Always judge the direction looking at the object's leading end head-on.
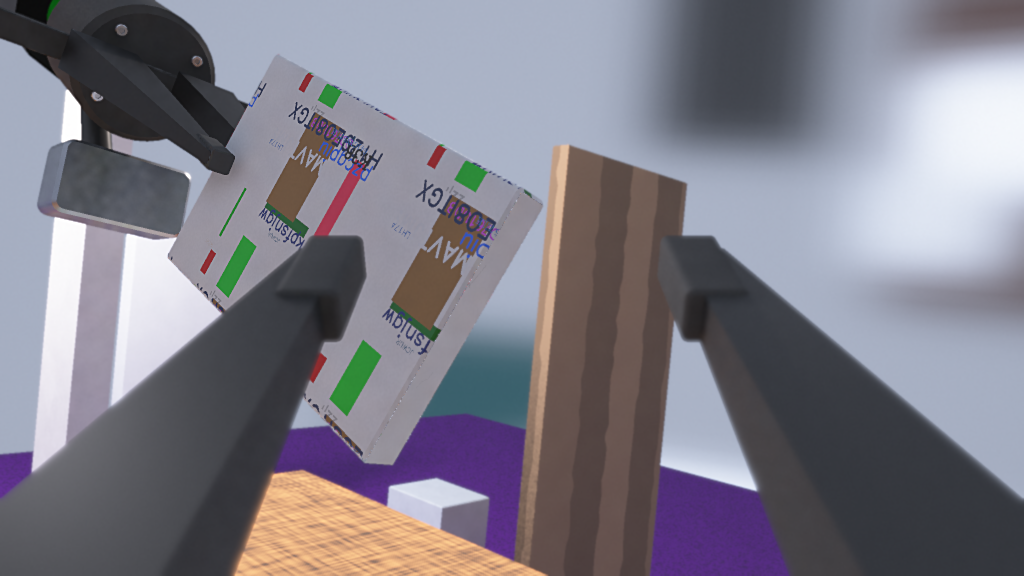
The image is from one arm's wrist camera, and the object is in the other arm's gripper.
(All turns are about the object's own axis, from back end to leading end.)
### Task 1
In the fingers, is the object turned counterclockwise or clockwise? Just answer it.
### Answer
Clockwise
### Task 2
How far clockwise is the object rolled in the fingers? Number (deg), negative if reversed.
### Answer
7
